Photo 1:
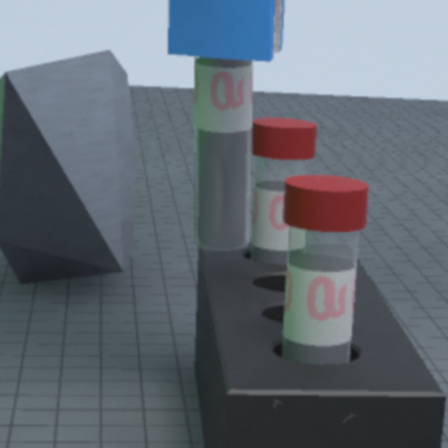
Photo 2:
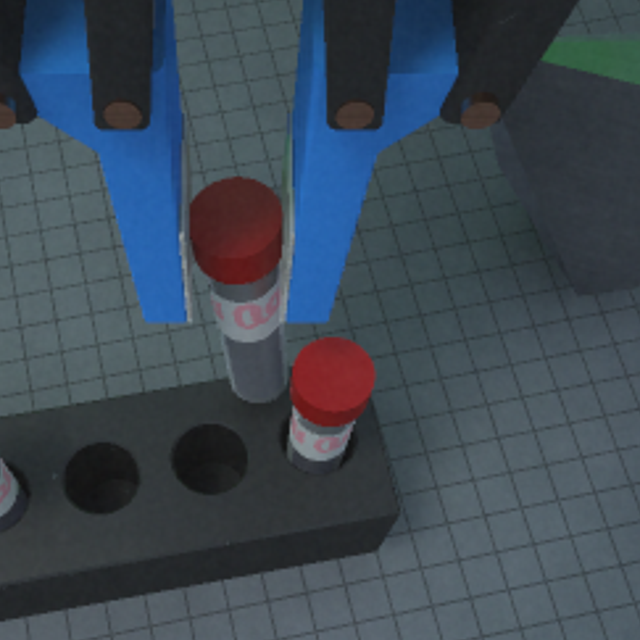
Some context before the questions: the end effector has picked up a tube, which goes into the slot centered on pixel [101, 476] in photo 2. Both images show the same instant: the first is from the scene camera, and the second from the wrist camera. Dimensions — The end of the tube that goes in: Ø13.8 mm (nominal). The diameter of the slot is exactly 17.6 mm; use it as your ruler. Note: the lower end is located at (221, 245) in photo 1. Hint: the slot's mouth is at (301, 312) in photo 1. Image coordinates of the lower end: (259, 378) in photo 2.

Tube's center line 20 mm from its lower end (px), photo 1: (222, 166)
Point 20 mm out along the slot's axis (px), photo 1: (306, 224)
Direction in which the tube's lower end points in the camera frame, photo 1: [-0.05, 0.91, 0.41]
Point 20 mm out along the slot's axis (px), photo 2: (87, 445)
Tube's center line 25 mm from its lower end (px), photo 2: (251, 325)
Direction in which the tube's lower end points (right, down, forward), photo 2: [0.10, 0.32, 0.94]
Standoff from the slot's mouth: 5.0 mm
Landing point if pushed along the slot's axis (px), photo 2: (258, 387)
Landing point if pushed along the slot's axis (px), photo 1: (220, 264)

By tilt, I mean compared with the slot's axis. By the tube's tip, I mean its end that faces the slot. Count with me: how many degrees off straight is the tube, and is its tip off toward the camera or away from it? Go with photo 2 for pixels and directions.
2 degrees, toward the camera.

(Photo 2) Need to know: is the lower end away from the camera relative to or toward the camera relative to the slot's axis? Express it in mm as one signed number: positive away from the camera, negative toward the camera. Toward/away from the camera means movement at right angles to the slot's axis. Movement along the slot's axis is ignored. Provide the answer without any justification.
+17.0

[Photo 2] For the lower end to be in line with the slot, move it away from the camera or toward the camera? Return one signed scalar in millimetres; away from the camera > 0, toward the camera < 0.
-17.0

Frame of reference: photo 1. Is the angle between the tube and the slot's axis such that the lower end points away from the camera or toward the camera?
Away

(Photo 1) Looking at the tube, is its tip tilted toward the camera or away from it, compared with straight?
away

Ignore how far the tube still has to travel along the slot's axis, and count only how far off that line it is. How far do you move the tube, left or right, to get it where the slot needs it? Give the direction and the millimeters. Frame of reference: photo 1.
19.5 mm right

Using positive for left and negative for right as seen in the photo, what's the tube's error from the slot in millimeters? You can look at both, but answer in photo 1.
+19.5 mm
